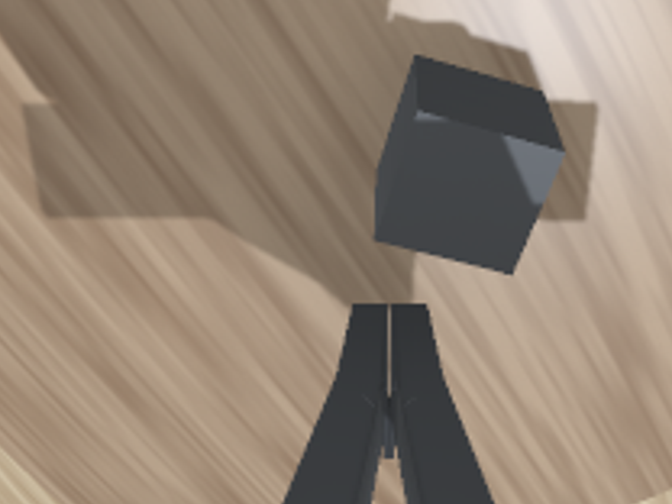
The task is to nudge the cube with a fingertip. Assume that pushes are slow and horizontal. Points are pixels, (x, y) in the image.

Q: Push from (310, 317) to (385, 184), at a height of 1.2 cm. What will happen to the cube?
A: It slides, and turns clockwise by about 25° (seen from above).
